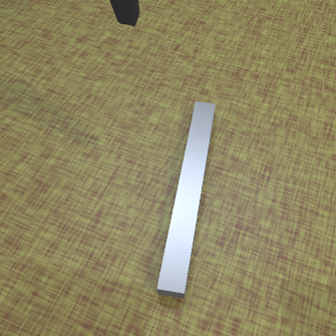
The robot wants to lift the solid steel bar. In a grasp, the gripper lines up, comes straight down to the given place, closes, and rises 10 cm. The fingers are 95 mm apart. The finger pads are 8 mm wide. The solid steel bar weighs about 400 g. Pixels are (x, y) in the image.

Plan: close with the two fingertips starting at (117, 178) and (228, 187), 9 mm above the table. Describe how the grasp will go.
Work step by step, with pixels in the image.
Way in: clear.
The fingers overlap it by 5 mm from their tips.
Width at the pads: 19 mm
Once gripped, the pads press on it head-on.
Weight: about 400 g
Center of mass: (190, 185), 0 mm horizontally from the middle of where it's gripped
The pads can hold that.
Answer: It's held firmly, and lifts cleanly.
